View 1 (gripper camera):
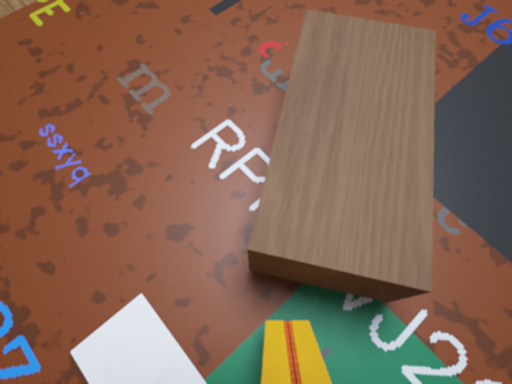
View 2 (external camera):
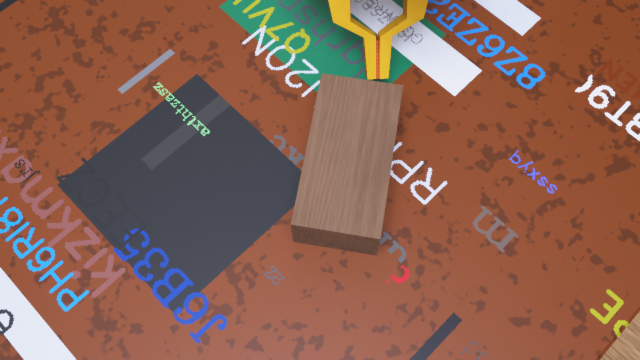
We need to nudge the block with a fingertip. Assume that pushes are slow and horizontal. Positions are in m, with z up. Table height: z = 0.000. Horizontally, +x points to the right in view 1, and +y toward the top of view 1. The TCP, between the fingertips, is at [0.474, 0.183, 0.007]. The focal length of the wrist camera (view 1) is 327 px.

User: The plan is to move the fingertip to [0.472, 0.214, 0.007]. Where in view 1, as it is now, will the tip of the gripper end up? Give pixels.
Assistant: [277, 238]

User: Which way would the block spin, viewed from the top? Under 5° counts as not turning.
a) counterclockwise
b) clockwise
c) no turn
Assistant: b
